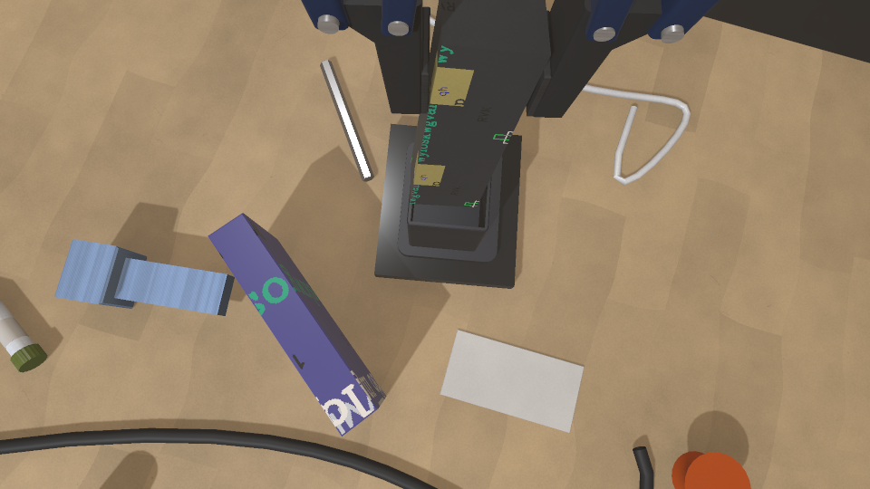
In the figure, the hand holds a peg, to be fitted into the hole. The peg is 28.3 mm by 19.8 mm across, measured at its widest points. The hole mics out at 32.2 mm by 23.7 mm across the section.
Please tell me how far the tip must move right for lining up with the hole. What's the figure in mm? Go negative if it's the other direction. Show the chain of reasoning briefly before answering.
Tip at x=443, y=184, hole at x=449, y=198
Gap along the axis ≈ 4.6 mm
Pushed straight in, it lands at x=442, y=188
Its miss has a component of 8.7 px left
Scale that way ≈ 2.29 px/mm
Offset = 8.7 / 2.29 = 3.8 mm
Answer: +3.8
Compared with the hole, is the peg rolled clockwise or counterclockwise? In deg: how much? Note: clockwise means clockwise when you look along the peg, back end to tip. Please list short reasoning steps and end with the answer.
Across its tip, its midline runs from x=410, y=182 to x=475, y=186
Matched to the hole, that would run from x=410, y=180 to x=475, y=188
So it's rolled about 4° counterclockwise
Answer: 4 degrees counterclockwise
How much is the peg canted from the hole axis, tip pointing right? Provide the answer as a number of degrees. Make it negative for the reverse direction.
-4
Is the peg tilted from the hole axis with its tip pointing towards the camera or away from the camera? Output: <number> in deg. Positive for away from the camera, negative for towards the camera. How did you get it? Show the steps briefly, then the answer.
If it were straight, the peg would be seen about 18° from end-on
It's seen about 29° from end-on
Its back end leans 29 - 18 = 11° away from the camera, so its tip points towards the camera
Answer: -11
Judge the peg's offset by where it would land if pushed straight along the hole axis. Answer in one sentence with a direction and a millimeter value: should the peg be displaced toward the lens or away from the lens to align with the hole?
It should be displaced 4.0 mm toward the lens.
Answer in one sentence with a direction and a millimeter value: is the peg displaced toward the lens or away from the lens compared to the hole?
It is displaced 4.0 mm away from the lens.
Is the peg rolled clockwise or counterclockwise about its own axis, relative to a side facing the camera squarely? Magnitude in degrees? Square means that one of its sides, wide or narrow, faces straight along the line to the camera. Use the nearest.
16 degrees counterclockwise
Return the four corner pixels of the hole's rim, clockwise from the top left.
x=415, y=169, x=488, y=175, x=484, y=227, x=410, y=221
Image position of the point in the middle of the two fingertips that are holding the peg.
x=476, y=85
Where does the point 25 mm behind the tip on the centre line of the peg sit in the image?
x=452, y=154
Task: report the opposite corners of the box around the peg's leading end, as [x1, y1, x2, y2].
[409, 162, 476, 207]
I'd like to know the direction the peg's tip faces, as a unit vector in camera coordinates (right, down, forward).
[-0.12, 0.36, 0.92]
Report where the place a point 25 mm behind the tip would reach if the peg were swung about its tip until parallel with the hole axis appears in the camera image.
x=446, y=164
